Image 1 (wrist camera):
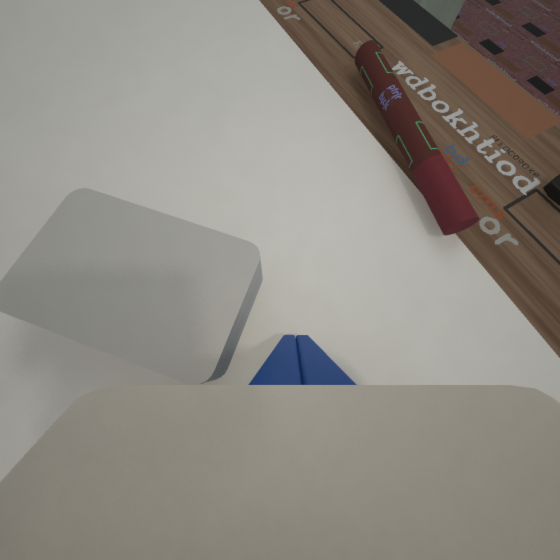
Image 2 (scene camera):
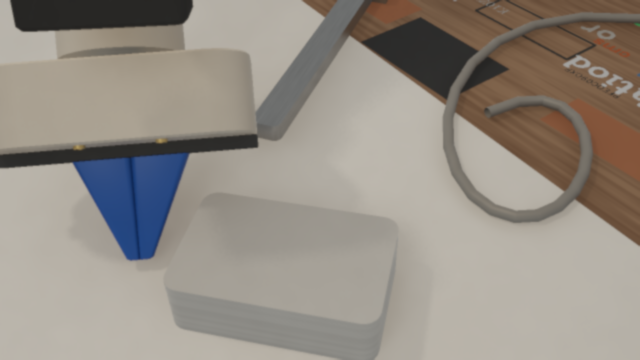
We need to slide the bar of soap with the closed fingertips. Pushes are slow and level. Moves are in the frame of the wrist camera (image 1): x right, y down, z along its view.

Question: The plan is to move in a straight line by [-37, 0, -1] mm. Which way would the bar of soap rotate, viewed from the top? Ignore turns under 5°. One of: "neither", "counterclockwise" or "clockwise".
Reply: clockwise

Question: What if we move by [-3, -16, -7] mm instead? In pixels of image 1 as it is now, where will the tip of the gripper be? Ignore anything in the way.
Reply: [290, 302]
